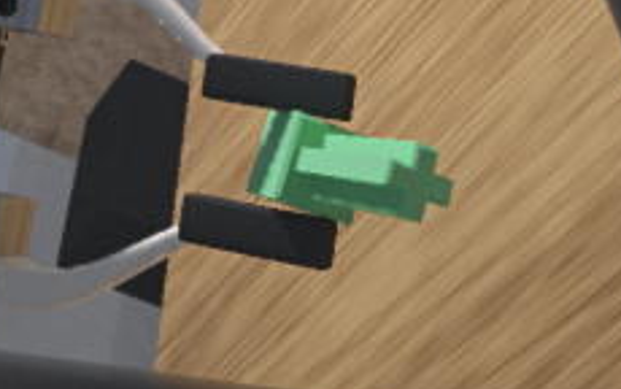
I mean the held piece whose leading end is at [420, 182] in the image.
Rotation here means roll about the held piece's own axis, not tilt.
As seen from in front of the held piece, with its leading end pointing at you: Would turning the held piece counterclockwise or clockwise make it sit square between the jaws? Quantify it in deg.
Counterclockwise, 9°
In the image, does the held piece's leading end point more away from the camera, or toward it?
Toward
